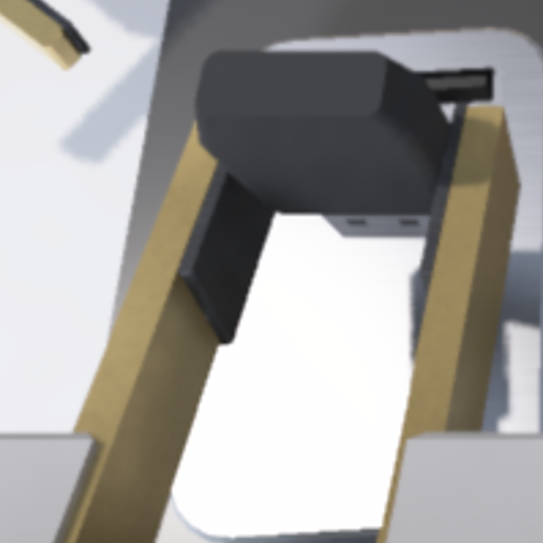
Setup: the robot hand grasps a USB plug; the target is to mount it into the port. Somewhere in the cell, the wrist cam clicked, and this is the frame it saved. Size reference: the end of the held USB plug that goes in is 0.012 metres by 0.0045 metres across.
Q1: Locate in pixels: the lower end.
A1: (400, 217)
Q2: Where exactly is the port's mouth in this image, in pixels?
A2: (445, 87)
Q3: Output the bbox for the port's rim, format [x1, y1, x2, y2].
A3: [394, 67, 495, 107]
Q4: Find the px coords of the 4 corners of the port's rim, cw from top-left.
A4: (397, 72), (495, 67), (493, 102), (394, 107)
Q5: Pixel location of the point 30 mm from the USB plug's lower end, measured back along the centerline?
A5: (313, 110)
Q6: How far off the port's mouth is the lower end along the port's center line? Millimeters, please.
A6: 16 mm
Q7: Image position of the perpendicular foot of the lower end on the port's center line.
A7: (414, 31)
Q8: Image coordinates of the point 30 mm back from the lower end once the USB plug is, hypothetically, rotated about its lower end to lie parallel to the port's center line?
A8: (313, 110)
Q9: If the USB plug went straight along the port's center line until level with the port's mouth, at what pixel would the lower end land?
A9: (434, 260)
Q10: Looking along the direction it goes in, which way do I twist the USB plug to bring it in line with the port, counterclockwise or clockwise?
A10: Twist it 3° counterclockwise.
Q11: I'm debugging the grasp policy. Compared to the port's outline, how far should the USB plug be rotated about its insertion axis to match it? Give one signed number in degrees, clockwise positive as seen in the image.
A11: -3°
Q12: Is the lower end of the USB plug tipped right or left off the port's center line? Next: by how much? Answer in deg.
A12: 0°
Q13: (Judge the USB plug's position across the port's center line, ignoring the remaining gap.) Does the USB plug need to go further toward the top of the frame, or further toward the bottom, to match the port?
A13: Further toward the top
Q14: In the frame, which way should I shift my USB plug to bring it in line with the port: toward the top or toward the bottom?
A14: top
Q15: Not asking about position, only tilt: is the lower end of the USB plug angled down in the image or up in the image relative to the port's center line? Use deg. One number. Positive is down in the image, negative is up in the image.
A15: 0
